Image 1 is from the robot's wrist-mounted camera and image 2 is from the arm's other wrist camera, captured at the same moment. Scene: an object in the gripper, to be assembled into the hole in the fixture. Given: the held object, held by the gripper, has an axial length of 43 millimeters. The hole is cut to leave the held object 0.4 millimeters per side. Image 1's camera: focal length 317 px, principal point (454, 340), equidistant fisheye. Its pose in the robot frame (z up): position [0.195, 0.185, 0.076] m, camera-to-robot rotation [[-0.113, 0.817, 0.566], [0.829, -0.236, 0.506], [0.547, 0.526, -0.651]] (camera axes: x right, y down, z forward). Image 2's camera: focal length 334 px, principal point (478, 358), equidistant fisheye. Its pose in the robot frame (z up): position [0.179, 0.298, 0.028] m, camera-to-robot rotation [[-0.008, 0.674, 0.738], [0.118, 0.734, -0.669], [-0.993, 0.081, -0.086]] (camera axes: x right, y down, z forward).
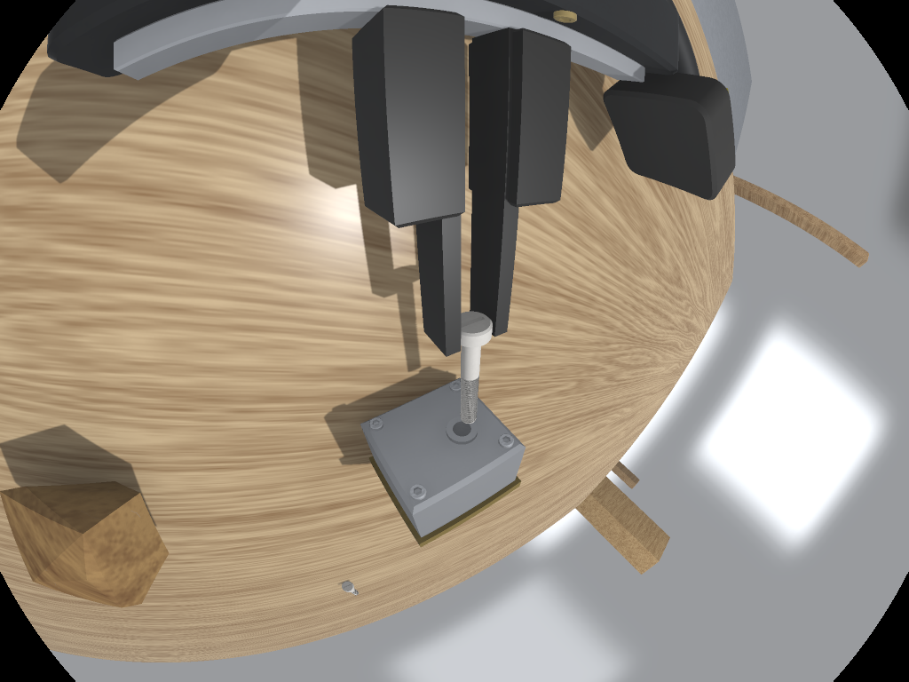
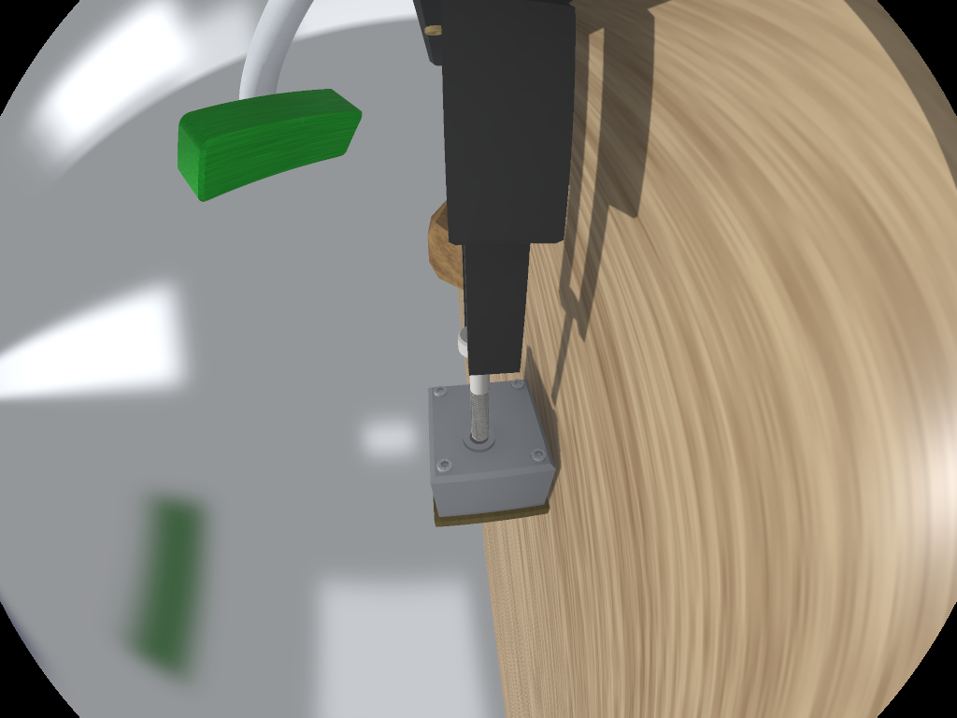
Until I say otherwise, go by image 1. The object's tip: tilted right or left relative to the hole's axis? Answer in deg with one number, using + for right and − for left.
0
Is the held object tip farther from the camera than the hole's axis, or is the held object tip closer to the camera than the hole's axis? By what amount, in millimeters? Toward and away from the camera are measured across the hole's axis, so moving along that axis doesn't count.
2 mm farther
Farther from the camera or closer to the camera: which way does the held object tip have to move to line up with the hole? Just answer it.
closer
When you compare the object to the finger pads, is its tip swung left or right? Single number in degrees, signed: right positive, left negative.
0
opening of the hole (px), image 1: (461, 428)
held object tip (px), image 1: (468, 417)
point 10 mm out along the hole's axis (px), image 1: (462, 412)
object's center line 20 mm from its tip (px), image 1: (469, 380)
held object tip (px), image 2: (480, 434)
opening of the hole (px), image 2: (479, 436)
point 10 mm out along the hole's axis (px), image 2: (478, 419)
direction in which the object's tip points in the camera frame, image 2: [0.01, 0.77, 0.63]
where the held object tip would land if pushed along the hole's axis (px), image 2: (480, 442)
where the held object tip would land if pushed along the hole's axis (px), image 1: (468, 425)
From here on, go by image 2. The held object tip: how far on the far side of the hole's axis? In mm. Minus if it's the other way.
-3
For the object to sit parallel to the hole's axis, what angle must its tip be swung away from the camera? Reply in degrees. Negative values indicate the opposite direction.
0
